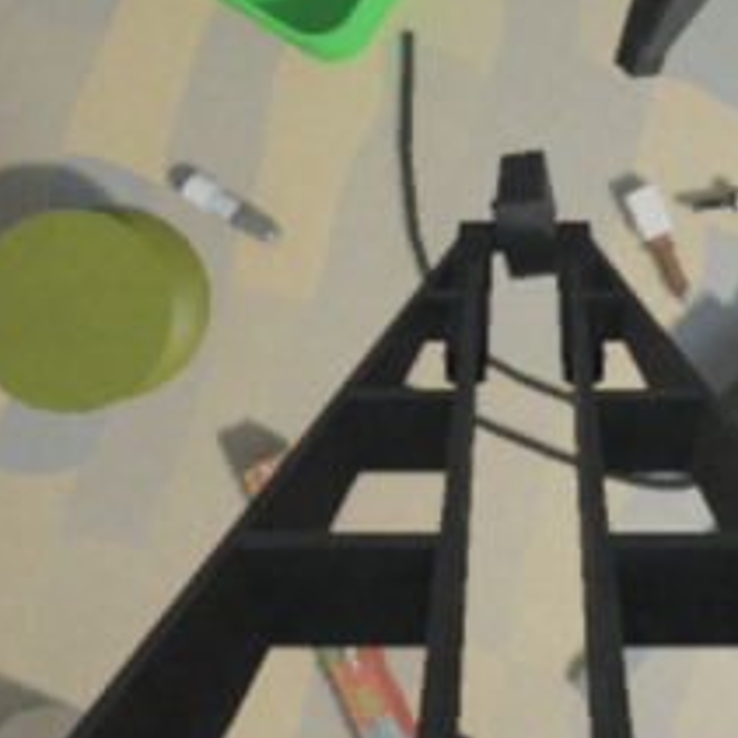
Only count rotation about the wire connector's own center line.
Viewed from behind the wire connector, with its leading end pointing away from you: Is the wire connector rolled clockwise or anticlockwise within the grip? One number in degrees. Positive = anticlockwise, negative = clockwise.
+11
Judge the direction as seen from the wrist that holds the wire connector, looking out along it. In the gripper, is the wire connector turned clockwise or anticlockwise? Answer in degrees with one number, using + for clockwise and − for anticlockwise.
-11
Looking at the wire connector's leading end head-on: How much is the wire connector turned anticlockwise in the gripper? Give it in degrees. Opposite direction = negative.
-11
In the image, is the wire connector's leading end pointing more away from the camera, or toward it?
away
